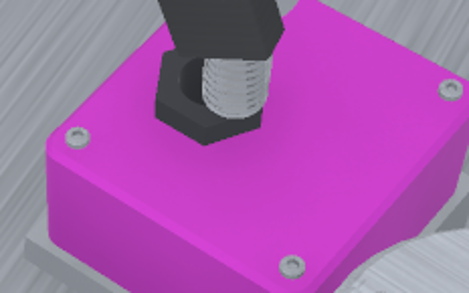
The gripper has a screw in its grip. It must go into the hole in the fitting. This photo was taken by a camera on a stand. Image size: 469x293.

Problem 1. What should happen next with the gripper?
Move the screw 4 mm left and 7 mm to the far side. Then push it straight in.
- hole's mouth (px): [212, 80]
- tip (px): [234, 95]
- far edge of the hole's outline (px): [214, 55]
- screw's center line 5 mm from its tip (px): [236, 76]
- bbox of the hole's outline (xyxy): [178, 55, 246, 106]
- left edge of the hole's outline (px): [178, 78]
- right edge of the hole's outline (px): [246, 82]
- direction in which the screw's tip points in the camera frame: [0.05, 0.50, 0.87]
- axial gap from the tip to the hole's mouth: 4 mm
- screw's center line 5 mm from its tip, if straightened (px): [236, 76]
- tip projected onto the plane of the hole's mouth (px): [232, 111]
